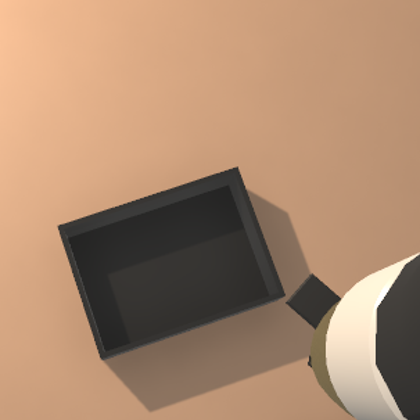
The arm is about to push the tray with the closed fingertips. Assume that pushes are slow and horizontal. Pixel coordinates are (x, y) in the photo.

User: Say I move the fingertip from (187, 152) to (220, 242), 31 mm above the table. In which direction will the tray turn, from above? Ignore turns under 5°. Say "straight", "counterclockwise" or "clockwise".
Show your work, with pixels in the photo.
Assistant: In the photo, it goes mostly down.
The center of mass is at (169, 265).
The push's line passes right of the center of mass.
Pushing down, right of the center of mass, turns it clockwise.
Answer: clockwise
